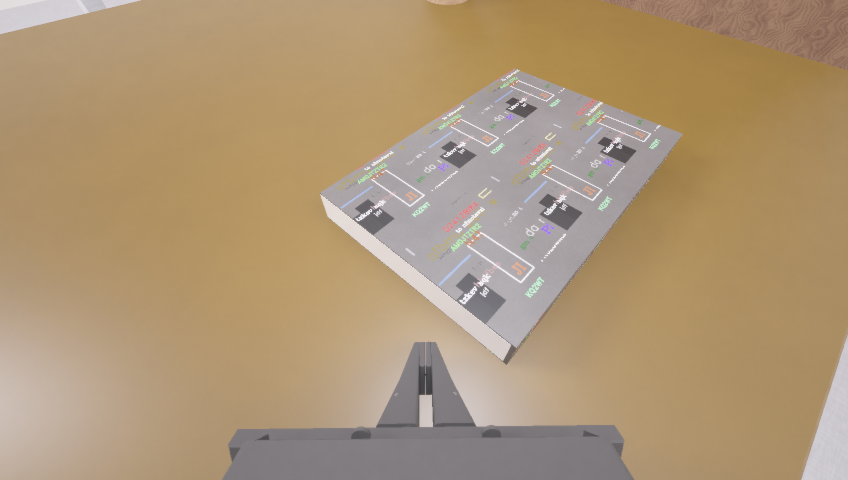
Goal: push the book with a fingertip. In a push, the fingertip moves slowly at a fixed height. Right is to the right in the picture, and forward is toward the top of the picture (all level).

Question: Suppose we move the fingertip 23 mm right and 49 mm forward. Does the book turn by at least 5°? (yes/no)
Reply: no

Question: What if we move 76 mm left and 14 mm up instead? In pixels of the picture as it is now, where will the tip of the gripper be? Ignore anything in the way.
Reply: [228, 342]
